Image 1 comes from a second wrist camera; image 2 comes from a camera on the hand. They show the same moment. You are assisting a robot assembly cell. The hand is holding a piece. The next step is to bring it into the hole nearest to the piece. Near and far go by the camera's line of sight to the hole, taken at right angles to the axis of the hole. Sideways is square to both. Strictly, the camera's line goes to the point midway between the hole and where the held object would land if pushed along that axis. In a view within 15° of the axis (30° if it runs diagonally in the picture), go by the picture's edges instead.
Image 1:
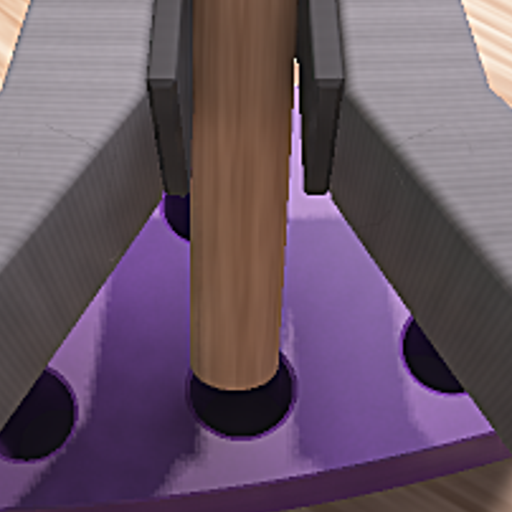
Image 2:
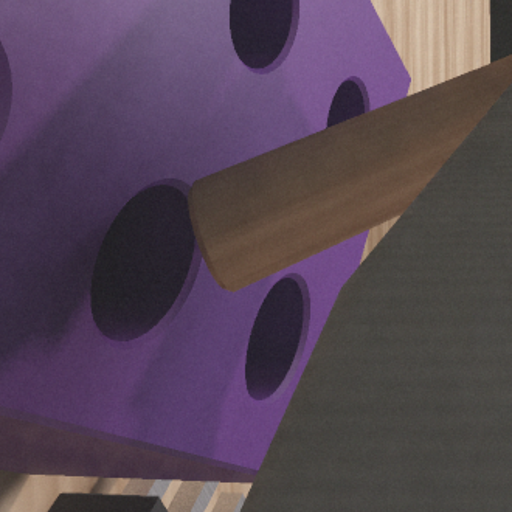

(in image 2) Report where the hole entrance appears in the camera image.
[154, 260]
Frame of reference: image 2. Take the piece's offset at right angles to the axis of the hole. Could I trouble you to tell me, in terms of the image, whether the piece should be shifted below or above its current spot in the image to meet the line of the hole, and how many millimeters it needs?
Below, 1.9 mm
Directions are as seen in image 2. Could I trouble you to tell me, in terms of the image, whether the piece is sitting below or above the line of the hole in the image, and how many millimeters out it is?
Above, 1.9 mm
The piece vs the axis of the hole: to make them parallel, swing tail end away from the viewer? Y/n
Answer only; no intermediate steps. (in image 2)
no
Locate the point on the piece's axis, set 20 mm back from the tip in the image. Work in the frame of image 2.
[433, 141]
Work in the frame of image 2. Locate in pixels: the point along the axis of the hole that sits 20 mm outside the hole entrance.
[382, 267]
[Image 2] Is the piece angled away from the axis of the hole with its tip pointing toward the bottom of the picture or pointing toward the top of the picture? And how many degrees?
down, 28°
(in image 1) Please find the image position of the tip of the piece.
[234, 365]
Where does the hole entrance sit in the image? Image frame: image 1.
[241, 388]
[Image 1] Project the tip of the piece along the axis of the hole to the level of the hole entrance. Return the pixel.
[234, 374]
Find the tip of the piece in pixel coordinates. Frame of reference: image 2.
[209, 238]
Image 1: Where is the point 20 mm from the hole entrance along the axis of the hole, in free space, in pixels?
[239, 339]
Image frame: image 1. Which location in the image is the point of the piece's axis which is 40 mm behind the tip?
[244, 48]
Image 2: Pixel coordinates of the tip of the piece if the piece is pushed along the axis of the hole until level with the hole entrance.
[160, 236]
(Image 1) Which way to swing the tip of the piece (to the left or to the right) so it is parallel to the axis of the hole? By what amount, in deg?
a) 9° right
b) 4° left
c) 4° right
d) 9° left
c
